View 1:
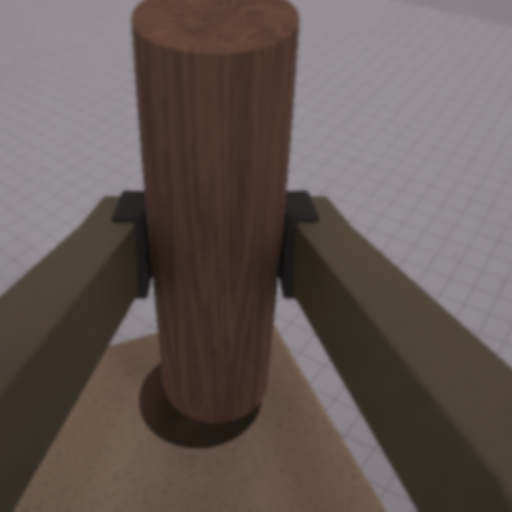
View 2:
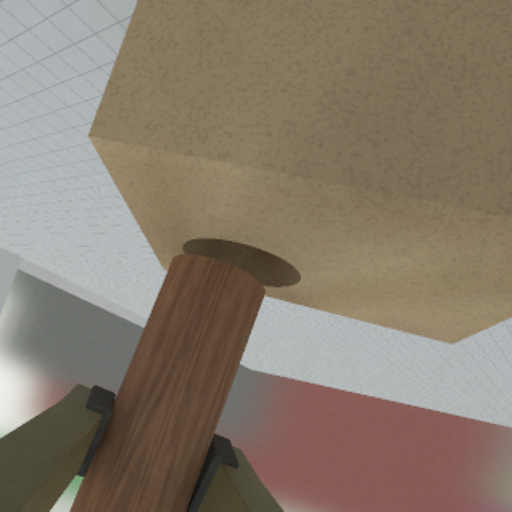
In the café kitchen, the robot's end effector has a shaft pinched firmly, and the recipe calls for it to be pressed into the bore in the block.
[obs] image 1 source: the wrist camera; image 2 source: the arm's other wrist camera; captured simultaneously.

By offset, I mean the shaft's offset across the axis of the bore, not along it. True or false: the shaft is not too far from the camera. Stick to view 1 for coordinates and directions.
False
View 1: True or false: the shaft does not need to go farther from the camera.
True
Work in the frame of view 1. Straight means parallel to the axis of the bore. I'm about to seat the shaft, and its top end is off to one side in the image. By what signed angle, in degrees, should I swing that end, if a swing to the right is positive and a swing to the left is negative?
-4°
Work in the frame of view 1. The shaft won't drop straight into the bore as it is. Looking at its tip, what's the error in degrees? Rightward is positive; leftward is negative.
-4°
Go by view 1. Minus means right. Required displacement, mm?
4.4 mm
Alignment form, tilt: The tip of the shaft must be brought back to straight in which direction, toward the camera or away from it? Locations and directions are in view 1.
The tip must be brought back 3° toward the camera.
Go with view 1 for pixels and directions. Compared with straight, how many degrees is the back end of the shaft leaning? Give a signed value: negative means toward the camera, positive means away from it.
-3°
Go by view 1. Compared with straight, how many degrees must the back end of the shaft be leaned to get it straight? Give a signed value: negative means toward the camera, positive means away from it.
+3°
